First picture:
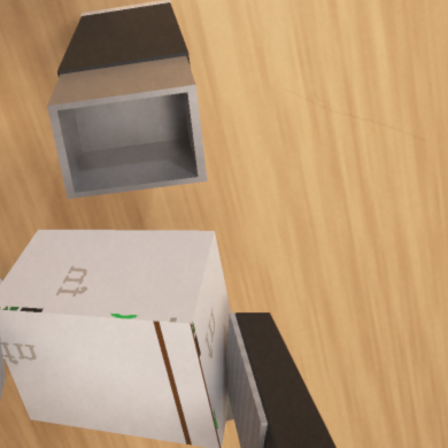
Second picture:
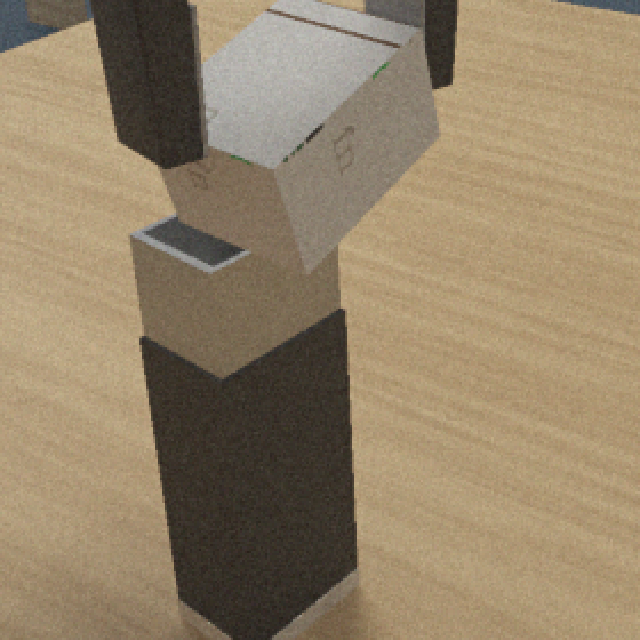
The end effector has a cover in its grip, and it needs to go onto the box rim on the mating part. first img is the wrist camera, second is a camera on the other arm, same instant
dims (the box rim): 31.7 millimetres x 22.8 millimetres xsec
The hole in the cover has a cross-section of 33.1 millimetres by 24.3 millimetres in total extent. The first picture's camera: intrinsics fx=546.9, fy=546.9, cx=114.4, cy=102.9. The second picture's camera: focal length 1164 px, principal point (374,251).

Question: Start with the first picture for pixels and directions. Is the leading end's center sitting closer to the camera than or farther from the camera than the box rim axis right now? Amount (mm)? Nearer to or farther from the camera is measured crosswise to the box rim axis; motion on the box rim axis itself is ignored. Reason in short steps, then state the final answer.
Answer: The first picture: leading end at (136,284), box rim at (128,144)
The second picture: leading end at (311,179), box rim at (234,221)
Let g be the gap along the axis, d the offset away from the first picture's camera, and s the offset to the right in the first picture
s ≈ 1.6 mm
In the first picture it looks 28.5 mm out along the axis: 0.42 g + 0.91 d - 0.01 s = 28.5
In the second picture it looks 5.8 mm out along the axis: 0.89 g - 0.39 d + 0.24 s = 5.8
Solving: g = 16.5 mm, d = 23.7 mm
So: 23.7 mm farther

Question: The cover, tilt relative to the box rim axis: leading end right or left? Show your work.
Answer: Leading end at (136,284)
20 mm back along its center line: (104,367)
If it were straight, that would be at (137,362)
The difference has a component of 33.0 px left
At about 5.84 px/mm, that's 33.0 / 5.84 = 5.7 mm
Its tail end leans asin(5.7 / 20) = 17° that way, so its leading end points right
So: Right

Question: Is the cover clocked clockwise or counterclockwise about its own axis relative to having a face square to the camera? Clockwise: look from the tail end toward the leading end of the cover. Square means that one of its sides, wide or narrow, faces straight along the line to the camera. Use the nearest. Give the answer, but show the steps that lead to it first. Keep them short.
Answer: Across its leading end, its midline runs from (57,281) to (226,289)
Square to the camera, that would run from (55,248) to (222,322)
So it's rolled about 28° counterclockwise
So: Counterclockwise

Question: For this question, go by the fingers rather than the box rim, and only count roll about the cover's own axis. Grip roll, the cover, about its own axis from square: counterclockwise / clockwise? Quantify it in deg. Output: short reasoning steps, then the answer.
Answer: Across its leading end, its midline runs from (57,281) to (226,289)
Square in the fingers, that would run from (53,264) to (227,306)
So it's rolled about 14° counterclockwise
So: 14 deg counterclockwise

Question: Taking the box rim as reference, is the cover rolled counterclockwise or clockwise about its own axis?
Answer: Counterclockwise

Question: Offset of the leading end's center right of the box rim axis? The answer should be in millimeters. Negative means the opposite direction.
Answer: 1.6

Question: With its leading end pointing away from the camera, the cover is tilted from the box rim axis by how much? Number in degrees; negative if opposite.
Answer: -6

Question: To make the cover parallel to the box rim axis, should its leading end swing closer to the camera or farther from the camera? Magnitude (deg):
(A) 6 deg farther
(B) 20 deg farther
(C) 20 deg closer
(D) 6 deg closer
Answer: A
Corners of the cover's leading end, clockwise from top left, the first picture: (38,228), (214,229), (237,343), (73,329)
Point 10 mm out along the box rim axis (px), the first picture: (128,165)
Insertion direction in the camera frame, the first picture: [0.03, -0.35, 0.94]
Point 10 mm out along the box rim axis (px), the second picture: (229,173)
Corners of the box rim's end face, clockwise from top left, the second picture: (128,234), (254,176), (336,208), (210,273)
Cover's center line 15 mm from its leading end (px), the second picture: (291,109)
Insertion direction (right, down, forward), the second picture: [0.03, 0.87, 0.49]
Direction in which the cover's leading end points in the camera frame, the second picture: [0.18, 0.70, 0.69]
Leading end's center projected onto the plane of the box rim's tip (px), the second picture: (317,265)
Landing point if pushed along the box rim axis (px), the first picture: (136,237)

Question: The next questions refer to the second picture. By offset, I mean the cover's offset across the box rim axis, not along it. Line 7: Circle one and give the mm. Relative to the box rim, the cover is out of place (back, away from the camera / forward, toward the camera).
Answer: Forward, toward the camera, 19.0 mm

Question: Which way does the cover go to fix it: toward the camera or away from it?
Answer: Away from the camera, 19.0 mm.
